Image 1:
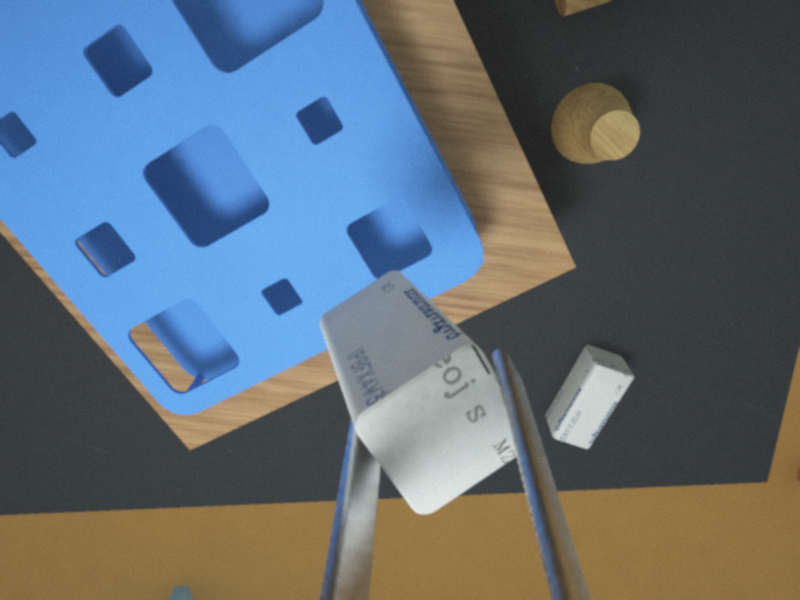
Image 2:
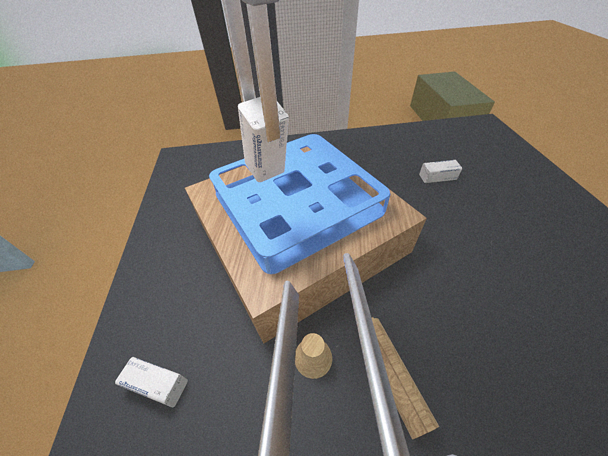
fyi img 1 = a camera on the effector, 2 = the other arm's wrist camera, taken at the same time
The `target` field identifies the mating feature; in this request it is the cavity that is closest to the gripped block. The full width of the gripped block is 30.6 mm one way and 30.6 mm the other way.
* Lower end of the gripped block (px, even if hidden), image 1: (381, 329)
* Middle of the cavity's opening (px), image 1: (389, 240)
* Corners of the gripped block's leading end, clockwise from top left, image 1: (317, 319), (396, 268), (440, 339), (366, 388)
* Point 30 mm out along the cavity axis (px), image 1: (386, 262)
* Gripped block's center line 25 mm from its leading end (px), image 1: (399, 359)
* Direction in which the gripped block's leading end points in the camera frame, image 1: [-0.24, -0.29, 0.93]
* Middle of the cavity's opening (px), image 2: (275, 226)
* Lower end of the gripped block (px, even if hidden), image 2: (264, 166)
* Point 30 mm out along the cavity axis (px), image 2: (272, 209)
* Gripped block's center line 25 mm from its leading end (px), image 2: (264, 148)
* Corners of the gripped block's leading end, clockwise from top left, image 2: (244, 161), (270, 150), (285, 171), (258, 183)
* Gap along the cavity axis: 90.6 mm
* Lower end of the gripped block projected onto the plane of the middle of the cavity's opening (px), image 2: (275, 227)
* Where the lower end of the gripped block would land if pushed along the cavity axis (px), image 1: (392, 240)

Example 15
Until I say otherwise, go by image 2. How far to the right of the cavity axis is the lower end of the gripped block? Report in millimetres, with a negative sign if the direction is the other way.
-0.3

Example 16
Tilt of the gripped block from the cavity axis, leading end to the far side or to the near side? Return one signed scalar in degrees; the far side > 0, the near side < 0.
+16

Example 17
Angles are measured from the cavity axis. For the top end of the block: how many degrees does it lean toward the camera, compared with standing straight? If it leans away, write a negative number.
+16°

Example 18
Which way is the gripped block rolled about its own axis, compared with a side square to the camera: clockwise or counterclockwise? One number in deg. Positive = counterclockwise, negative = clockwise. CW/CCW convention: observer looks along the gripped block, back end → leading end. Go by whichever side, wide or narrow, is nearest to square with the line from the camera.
+27

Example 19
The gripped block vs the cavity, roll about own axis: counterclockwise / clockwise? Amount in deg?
0°

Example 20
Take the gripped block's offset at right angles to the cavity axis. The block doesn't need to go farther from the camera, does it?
Yes, it does.

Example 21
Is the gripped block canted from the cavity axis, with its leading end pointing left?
Yes

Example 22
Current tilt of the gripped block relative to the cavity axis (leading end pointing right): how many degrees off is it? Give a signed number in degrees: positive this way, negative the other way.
-5

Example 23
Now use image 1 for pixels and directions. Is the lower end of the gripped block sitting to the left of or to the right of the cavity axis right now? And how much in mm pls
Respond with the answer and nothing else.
Right, 1.2 mm

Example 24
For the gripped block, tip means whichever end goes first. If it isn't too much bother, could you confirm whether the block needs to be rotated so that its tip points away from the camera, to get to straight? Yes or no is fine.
No

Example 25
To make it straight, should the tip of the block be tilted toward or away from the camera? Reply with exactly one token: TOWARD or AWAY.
TOWARD
